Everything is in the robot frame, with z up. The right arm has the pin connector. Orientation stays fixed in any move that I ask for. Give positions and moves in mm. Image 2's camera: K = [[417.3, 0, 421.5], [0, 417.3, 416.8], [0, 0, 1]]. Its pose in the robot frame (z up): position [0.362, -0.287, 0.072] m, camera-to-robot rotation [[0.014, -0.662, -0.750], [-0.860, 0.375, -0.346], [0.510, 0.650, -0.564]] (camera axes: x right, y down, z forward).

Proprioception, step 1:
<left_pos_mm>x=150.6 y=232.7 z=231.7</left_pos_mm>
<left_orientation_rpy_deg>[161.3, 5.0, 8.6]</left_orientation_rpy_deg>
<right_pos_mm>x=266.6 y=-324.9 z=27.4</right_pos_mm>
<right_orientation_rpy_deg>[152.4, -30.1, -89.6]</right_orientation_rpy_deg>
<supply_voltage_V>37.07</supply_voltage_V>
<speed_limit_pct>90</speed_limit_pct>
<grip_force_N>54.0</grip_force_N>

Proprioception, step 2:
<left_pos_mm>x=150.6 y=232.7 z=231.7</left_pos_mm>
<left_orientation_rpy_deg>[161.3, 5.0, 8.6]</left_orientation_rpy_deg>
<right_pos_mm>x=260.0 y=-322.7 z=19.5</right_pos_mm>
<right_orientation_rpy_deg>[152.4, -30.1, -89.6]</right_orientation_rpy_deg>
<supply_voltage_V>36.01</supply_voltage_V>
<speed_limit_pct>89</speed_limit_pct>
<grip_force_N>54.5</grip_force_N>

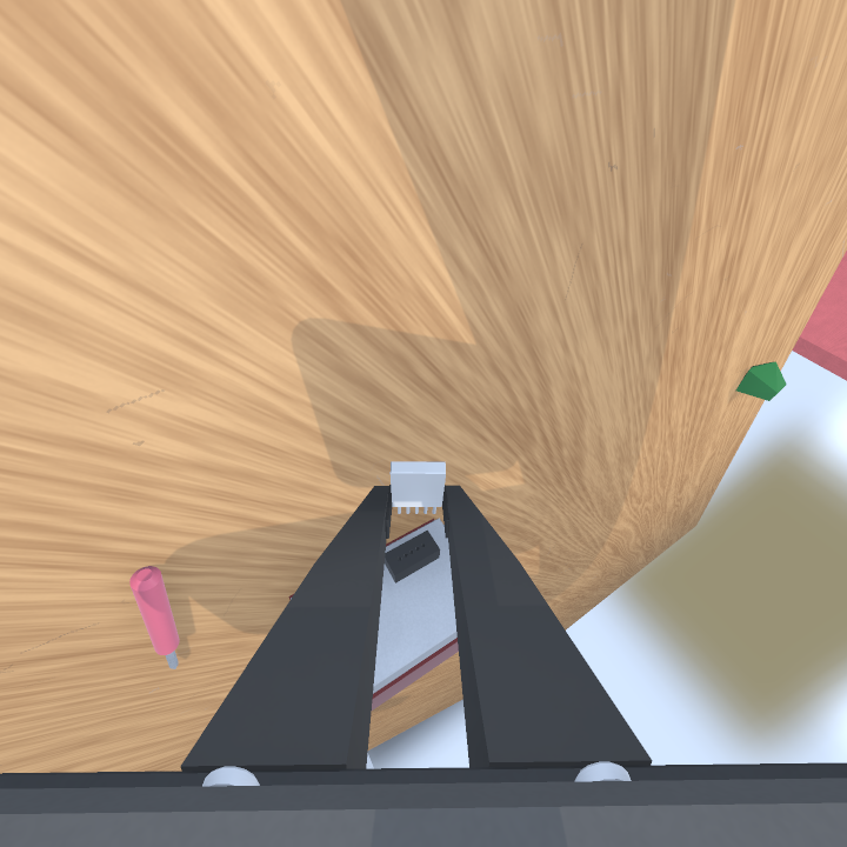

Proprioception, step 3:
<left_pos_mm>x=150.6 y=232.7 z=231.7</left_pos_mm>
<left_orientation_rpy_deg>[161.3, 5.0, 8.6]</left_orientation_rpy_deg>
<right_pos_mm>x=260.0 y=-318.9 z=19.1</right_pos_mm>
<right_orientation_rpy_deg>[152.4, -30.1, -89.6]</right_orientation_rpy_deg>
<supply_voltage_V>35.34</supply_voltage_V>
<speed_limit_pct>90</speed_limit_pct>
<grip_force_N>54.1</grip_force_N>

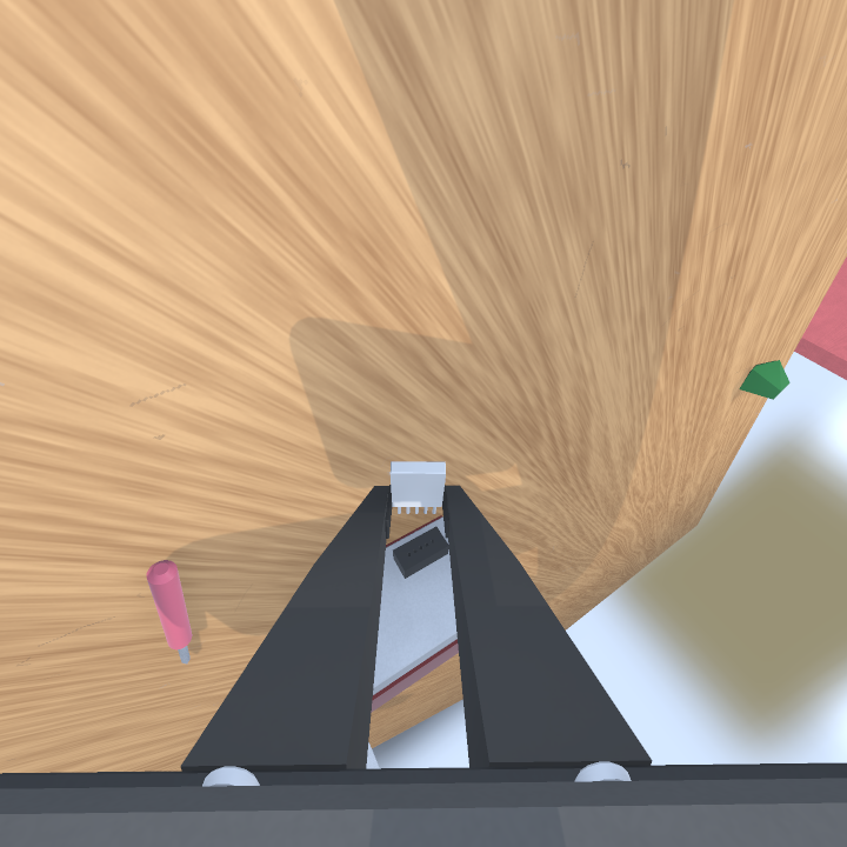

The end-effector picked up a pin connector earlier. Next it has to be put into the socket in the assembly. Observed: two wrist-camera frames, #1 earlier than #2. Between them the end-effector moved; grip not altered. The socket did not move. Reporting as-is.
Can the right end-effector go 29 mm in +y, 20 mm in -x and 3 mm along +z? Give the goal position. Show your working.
Now at x=260.0 y=-318.9 z=19.1
Move by x=-20.0 y=29.0 z=3.0
x: 260.0 - 20.0 = 240.0
y: -318.9 + 29.0 = -289.9
z: 19.1 + 3.0 = 22.1
Final answer: x=240.0 y=-289.9 z=22.1
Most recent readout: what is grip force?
54.1 N
